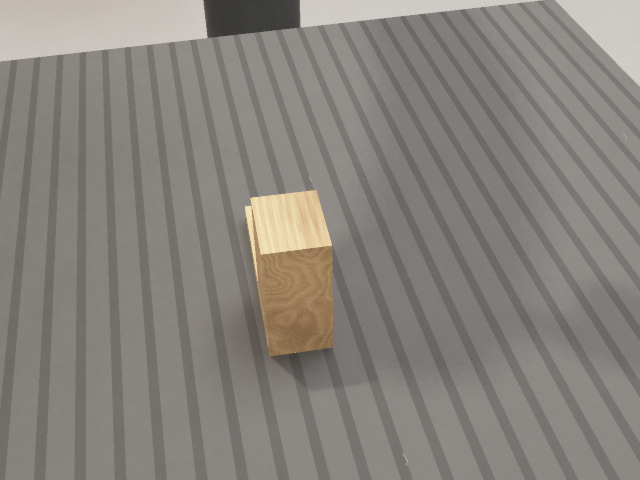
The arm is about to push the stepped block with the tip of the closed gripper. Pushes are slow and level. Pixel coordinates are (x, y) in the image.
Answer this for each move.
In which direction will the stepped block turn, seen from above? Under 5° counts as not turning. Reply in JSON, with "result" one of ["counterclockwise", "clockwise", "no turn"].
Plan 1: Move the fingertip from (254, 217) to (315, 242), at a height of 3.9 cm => {"result": "clockwise"}
